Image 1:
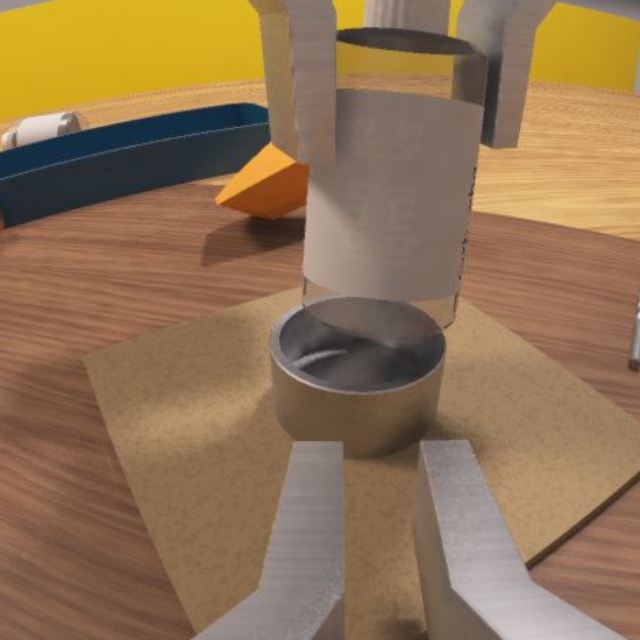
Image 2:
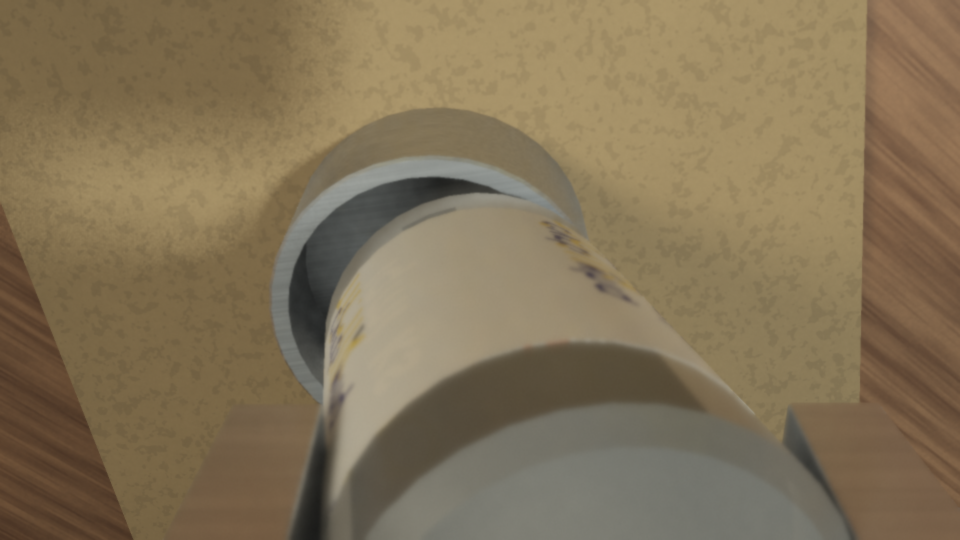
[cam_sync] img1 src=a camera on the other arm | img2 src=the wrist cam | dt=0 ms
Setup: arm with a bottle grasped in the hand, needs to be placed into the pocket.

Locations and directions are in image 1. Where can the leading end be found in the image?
(377, 313)
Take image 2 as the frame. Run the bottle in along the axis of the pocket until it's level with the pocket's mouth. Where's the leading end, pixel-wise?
(474, 314)
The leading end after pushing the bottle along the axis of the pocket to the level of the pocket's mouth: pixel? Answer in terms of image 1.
(376, 331)
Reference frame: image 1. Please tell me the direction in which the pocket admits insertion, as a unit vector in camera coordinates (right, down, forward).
[-0.01, 0.80, 0.60]
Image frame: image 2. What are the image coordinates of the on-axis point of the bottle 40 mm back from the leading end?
(534, 489)
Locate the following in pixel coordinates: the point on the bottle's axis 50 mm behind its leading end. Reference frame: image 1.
(398, 106)
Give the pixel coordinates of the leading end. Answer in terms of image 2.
(473, 333)
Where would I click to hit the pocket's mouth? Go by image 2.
(434, 313)
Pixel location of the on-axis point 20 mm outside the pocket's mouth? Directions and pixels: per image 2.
(427, 397)
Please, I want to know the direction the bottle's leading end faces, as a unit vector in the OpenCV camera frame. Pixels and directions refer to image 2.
[-0.14, -0.29, 0.95]
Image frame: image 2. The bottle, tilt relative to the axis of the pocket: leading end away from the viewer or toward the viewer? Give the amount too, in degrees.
away, 10 degrees
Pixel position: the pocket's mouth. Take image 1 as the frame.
(358, 335)
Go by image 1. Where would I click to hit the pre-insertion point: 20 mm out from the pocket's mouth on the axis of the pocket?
(360, 263)
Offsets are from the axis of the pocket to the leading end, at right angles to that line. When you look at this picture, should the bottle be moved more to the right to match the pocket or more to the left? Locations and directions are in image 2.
left
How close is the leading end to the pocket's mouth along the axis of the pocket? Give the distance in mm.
5 mm
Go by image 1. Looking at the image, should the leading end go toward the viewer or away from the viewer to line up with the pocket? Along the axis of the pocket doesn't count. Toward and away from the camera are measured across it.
toward
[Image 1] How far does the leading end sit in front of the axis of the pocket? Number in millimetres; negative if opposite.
-2
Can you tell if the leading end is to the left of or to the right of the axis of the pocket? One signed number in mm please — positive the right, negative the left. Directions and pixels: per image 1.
+5
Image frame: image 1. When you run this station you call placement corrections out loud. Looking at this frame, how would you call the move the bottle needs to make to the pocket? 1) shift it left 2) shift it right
1
